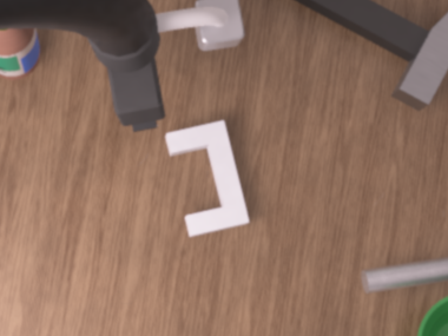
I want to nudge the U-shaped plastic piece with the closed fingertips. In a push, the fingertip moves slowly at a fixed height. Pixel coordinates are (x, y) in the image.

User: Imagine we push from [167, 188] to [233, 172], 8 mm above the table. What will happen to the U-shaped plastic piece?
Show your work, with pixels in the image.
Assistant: In the image, it goes mostly right.
The center of mass is at [213, 177].
The push's line passes through the center of mass.
Pushing right, through the center of mass, slides it with almost no turn.
Answer: It slides along with almost no turn.
